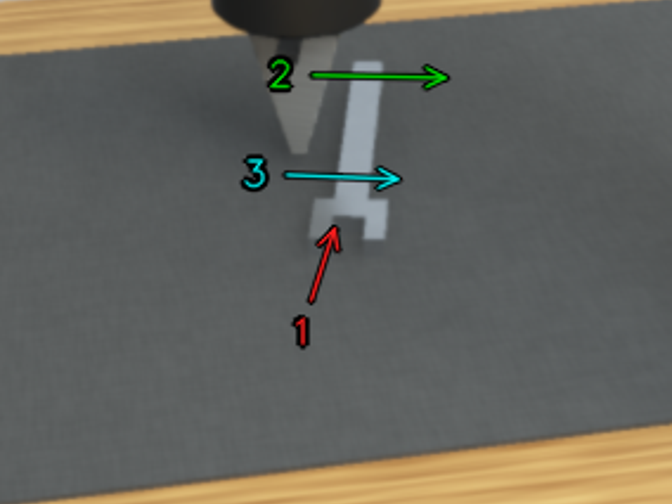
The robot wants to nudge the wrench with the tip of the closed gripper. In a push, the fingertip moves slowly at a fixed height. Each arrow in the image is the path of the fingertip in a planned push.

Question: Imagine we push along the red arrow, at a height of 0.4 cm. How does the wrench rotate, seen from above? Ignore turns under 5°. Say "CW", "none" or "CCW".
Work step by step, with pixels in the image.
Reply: The push goes from (311, 300) to (334, 229).
In the image, it goes mostly up.
The center of mass is at (357, 157).
The push's line passes through the center of mass.
Pushing up, through the center of mass, slides it with almost no turn.
Answer: none
